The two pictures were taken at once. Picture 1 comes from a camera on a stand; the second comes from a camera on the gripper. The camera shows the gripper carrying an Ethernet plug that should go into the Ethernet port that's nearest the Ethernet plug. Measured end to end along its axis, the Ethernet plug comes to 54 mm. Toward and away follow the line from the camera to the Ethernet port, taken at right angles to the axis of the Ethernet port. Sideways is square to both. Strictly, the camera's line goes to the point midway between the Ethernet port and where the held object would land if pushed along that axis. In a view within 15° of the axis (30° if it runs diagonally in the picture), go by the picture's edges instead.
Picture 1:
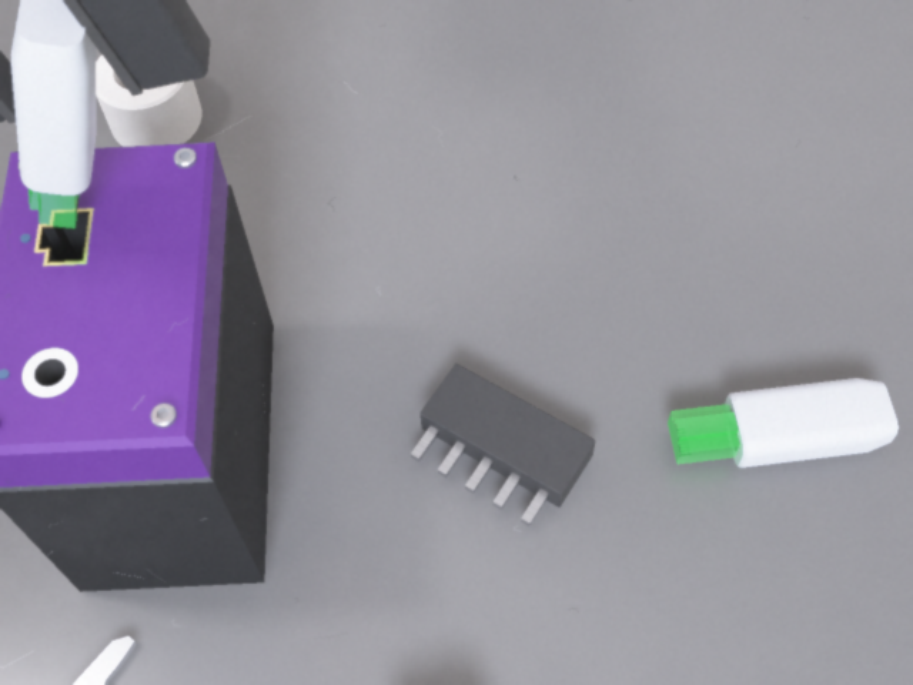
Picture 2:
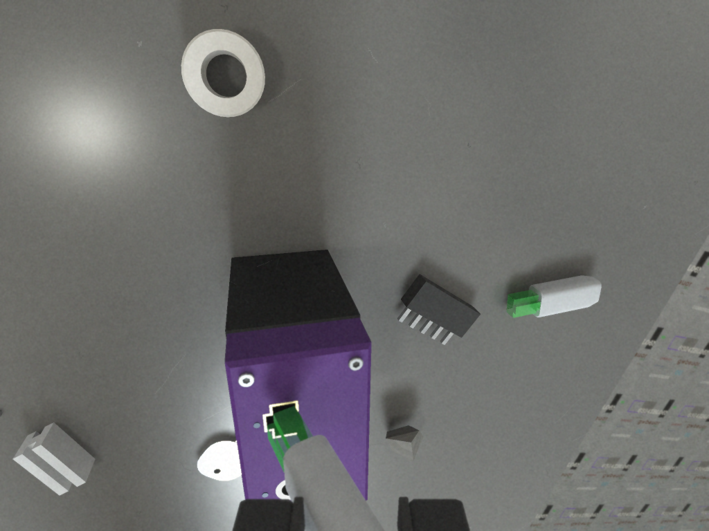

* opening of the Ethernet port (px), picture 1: (68, 236)
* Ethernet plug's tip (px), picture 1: (60, 202)
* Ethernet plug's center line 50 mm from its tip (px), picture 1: (54, 27)
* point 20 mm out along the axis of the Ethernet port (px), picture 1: (36, 175)
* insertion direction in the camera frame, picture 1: [0.02, 0.49, 0.87]
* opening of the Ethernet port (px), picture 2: (285, 419)
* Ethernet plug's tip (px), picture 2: (285, 424)
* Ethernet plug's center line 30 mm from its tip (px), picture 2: (331, 510)
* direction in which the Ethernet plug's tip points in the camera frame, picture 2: [-0.49, -0.36, 0.79]
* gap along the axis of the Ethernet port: 6.0 mm
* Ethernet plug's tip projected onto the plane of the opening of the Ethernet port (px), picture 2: (283, 409)
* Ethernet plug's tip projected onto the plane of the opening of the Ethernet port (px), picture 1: (69, 220)
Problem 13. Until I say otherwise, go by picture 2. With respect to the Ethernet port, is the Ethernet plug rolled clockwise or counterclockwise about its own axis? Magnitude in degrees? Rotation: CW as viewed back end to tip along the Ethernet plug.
0 degrees
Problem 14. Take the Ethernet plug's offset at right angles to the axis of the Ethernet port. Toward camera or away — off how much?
4.1 mm toward the camera.
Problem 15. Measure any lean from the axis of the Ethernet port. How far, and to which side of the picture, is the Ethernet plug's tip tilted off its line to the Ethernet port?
16° to the left
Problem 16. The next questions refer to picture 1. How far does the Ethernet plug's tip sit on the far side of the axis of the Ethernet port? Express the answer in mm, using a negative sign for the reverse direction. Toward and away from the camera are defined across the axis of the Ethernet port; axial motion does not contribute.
3.7
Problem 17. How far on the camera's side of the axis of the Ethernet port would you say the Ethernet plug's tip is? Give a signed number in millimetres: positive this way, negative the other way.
-3.7
